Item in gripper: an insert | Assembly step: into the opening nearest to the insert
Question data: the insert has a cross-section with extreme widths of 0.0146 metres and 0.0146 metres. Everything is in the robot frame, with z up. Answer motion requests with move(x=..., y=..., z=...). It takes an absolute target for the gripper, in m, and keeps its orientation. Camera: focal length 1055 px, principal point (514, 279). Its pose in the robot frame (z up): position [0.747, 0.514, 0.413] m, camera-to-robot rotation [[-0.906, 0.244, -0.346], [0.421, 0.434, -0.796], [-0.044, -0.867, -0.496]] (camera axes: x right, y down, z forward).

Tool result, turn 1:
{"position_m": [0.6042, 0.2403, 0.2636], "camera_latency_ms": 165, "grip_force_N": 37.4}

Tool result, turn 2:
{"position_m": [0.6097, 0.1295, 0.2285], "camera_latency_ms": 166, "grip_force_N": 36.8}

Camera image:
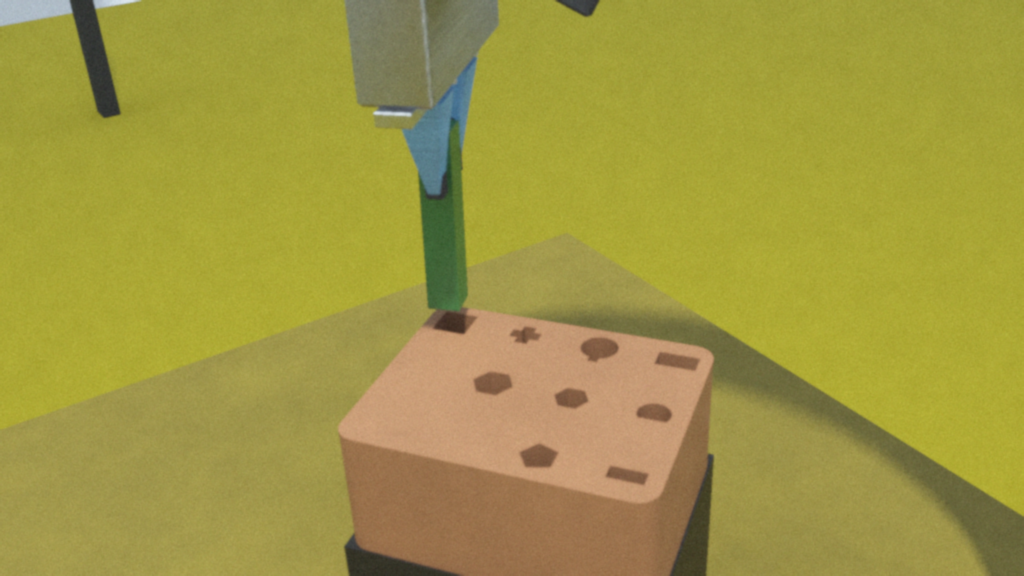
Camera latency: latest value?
166 ms
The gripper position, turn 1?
[0.6042, 0.2403, 0.2636]
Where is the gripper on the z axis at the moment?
0.2285 m
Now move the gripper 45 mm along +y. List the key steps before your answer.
Now at [0.6097, 0.1295, 0.2285]
Move by [0.0000, 0.0450, 0.0000]
x: 0.6097 + 0.0000 = 0.6097
y: 0.1295 + 0.0450 = 0.1745
z: 0.2285 + 0.0000 = 0.2285
Answer: move(x=0.6097, y=0.1745, z=0.2285)
